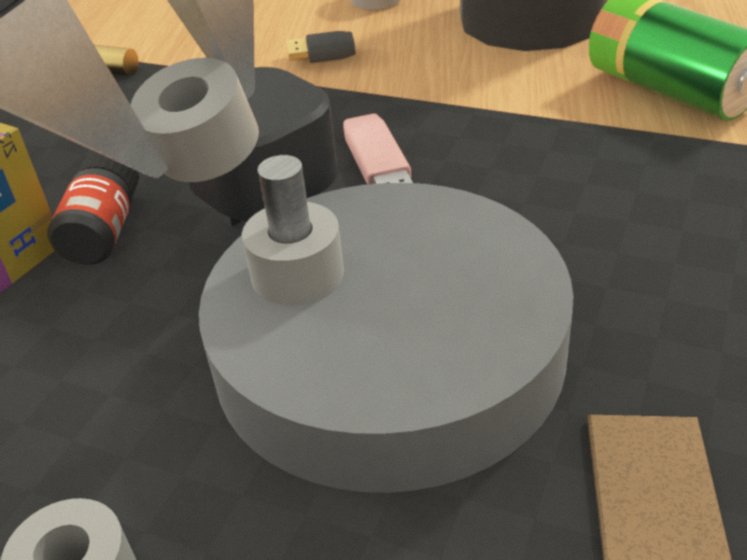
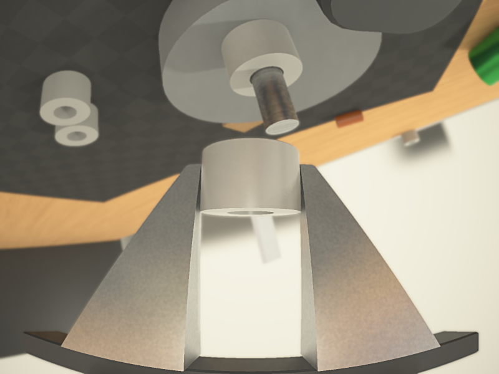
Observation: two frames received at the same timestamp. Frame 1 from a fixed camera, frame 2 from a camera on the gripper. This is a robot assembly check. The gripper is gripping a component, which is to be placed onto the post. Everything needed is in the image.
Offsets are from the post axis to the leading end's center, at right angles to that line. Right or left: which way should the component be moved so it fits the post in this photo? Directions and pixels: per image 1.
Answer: right

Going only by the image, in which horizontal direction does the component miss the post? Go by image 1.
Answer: Leftward

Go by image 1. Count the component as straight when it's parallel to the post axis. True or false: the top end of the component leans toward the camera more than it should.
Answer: True

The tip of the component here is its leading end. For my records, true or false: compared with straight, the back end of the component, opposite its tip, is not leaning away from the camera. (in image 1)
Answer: True

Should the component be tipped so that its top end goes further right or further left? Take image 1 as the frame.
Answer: right
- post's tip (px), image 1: [279, 167]
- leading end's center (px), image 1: [208, 144]
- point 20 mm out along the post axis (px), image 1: [267, 97]
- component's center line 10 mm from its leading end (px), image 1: [192, 113]
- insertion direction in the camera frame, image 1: [0.07, 0.75, 0.66]
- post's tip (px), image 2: [282, 127]
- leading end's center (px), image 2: [250, 153]
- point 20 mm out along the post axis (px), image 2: [299, 186]
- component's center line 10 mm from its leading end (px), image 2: [250, 190]
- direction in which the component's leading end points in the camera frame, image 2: [0.00, -0.98, 0.19]
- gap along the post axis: 9.6 mm
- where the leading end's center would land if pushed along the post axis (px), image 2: [242, 122]
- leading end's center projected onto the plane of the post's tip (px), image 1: [215, 176]

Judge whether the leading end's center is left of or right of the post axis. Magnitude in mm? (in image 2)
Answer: 11.1 mm left

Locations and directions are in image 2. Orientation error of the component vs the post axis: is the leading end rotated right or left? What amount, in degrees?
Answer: 13° right

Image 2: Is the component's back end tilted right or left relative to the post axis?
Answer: left
